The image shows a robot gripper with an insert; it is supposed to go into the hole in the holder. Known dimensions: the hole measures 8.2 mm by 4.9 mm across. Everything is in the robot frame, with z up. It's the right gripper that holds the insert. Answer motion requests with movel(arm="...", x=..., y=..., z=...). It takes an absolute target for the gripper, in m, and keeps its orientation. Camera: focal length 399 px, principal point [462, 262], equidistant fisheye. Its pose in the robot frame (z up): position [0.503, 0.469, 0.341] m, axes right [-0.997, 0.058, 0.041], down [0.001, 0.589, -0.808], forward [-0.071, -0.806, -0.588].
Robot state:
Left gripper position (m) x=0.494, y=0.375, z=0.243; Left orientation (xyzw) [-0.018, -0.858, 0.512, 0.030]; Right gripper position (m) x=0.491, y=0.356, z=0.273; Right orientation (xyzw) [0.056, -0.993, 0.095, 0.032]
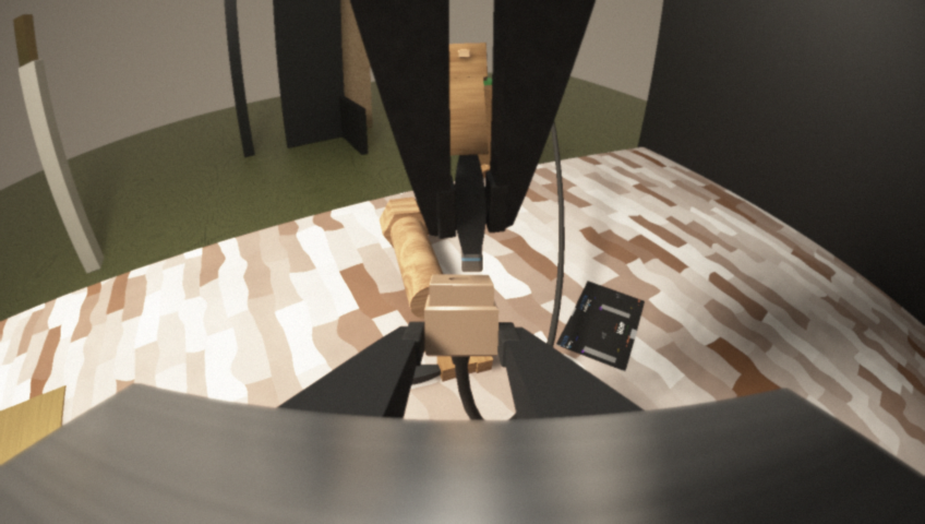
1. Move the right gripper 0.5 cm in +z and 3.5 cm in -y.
movel(arm="right", x=0.491, y=0.321, z=0.278)
